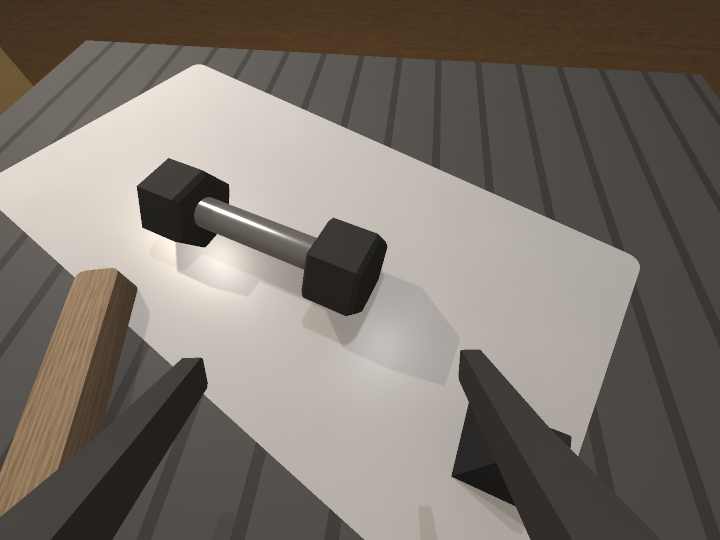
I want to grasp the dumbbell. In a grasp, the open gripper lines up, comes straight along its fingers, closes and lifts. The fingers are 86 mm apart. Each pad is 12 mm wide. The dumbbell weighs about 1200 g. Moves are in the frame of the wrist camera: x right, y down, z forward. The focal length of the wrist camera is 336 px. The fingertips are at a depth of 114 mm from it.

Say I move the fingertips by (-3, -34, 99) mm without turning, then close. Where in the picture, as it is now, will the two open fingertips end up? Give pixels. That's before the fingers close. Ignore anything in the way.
(273, 269) and (409, 266)

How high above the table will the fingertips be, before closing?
40 mm

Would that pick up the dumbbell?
No

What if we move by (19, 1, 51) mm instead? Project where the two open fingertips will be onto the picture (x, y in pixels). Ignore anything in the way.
(291, 341) and (466, 335)

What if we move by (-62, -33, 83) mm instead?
(164, 272) and (311, 267)

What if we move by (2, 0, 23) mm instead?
(235, 353) and (446, 347)

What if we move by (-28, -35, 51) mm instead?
(195, 268) and (371, 263)

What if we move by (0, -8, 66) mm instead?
(262, 319) and (423, 315)

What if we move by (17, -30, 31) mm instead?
(278, 278) and (478, 273)

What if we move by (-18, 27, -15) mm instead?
(122, 478) and (413, 469)

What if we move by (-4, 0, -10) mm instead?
(178, 381) and (457, 372)
